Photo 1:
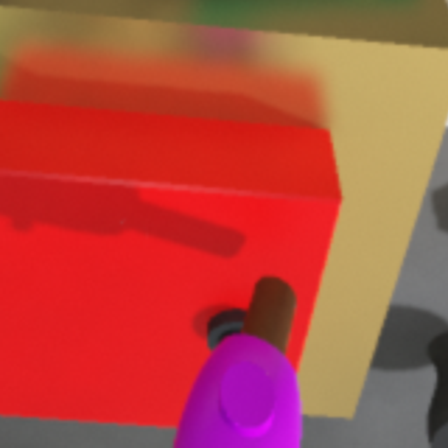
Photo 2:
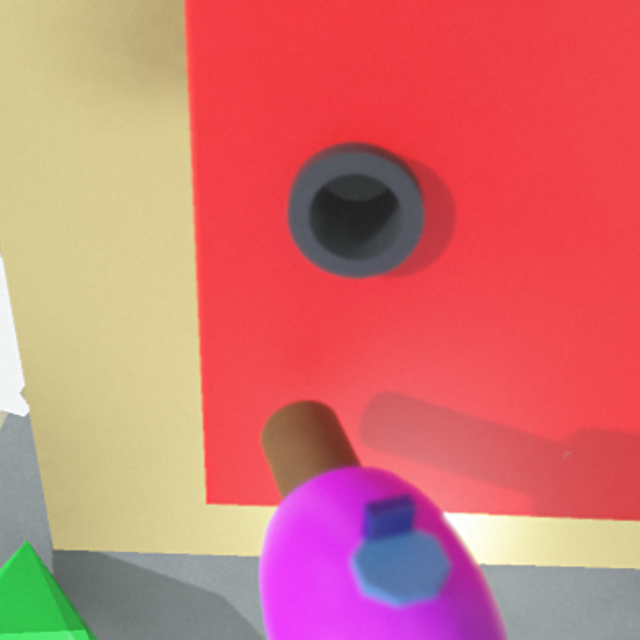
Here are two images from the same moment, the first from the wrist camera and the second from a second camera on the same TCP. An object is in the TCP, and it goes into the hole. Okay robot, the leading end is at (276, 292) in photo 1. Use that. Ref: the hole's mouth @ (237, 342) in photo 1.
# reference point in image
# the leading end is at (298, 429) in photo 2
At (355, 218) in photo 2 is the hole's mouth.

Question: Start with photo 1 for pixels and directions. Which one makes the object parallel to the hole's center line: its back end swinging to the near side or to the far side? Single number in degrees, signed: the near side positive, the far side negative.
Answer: -7

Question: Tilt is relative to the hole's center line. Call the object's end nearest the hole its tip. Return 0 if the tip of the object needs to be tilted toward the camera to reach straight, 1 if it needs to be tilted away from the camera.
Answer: 0

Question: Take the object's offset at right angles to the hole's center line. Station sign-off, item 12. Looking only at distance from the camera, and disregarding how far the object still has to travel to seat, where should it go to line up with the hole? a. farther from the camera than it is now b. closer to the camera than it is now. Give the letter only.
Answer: a

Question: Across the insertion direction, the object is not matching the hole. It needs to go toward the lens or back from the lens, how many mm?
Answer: Back from the lens, 18.9 mm.

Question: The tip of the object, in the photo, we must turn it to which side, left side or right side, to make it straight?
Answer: left

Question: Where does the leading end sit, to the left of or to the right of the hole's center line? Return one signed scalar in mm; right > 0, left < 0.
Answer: 7.2

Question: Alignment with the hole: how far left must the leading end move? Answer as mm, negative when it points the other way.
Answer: 7.2
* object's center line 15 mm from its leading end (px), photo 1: (251, 390)
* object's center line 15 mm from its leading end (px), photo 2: (351, 549)
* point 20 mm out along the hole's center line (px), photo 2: (352, 351)
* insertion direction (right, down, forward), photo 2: [-0.06, -0.59, 0.81]
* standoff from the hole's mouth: 3.3 mm
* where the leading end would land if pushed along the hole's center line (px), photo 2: (301, 408)
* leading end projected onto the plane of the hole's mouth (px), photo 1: (274, 271)

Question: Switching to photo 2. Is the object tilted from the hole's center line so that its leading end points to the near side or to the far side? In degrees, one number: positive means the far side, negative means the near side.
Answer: -3

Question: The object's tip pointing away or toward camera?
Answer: toward
